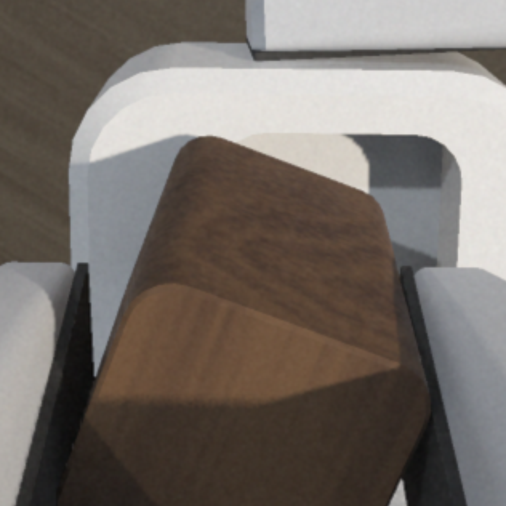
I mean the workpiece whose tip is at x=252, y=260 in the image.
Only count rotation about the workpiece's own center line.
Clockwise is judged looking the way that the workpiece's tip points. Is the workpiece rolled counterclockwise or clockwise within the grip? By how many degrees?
Clockwise, 20°
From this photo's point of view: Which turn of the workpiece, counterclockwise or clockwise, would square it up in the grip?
Counterclockwise
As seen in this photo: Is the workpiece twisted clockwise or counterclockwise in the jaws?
Clockwise
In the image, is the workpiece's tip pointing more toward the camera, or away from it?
Away
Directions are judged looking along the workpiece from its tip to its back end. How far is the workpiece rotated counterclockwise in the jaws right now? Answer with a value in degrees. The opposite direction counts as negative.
20
